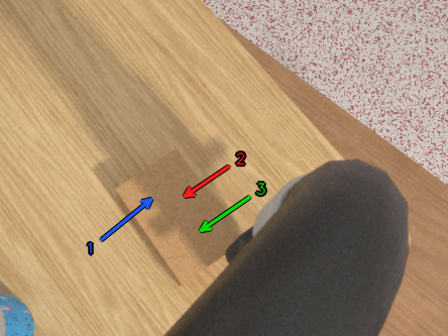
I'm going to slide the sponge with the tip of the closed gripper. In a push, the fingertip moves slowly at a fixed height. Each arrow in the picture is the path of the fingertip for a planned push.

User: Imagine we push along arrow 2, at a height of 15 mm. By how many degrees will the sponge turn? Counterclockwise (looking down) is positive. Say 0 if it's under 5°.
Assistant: 13
